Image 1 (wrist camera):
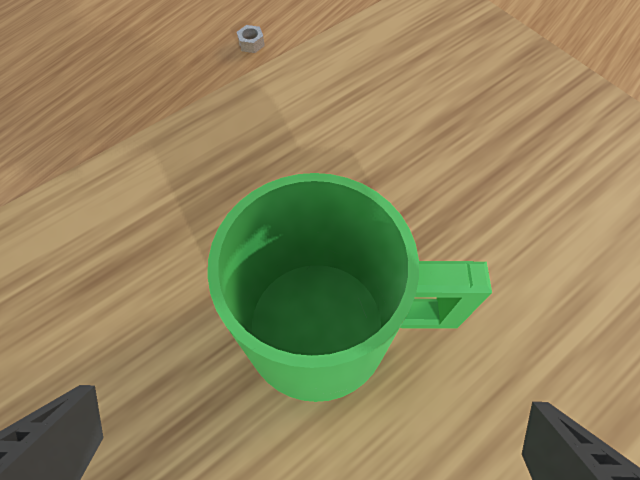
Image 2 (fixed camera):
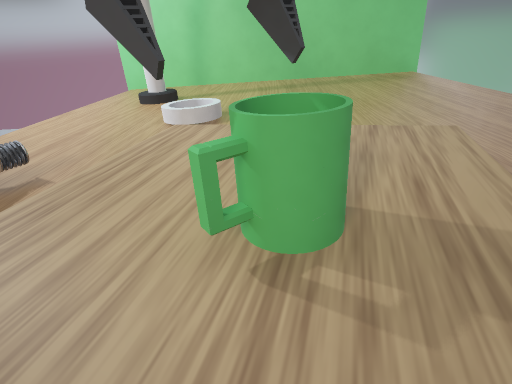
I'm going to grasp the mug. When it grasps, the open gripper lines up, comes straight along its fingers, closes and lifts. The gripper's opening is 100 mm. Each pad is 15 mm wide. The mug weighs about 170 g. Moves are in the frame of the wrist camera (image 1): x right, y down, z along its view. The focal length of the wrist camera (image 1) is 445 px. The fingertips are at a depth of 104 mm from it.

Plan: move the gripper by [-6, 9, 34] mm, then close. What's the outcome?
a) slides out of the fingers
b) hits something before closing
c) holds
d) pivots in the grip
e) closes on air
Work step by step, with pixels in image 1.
Open fingertips: [133, 399] and [455, 411]
Their height above the table: 66 mm
Way in: clear.
Between the pads: nothing. They close 6 mm to the side of it.
Answer: e
